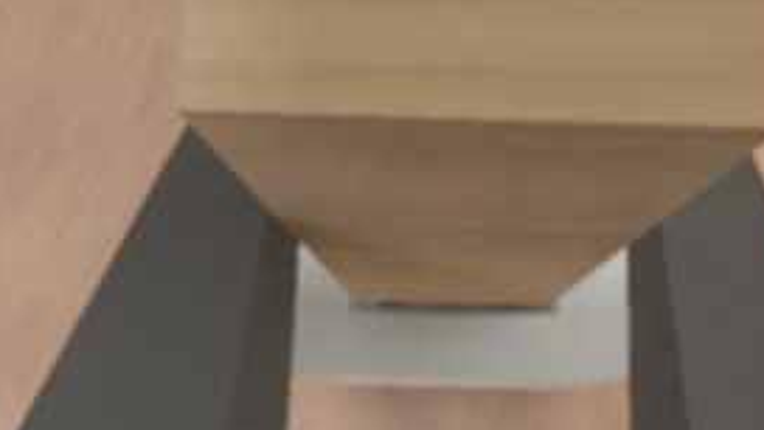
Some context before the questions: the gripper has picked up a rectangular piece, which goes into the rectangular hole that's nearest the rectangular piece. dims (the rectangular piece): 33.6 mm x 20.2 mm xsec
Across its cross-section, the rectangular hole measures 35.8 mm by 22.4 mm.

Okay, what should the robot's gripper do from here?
It's lined up and straight, so push it straight in.
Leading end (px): (454, 244)
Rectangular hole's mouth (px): (455, 250)
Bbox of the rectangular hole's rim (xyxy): [355, 187, 553, 313]
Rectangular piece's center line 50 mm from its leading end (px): (459, 195)
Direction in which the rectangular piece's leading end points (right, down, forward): [-0.04, 0.20, 0.98]

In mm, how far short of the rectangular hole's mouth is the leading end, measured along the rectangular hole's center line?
Can't tell exactly when looking along the axis: roughly 0 to 19 mm. A look from the side would settle it.
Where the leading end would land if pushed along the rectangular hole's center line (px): (454, 253)
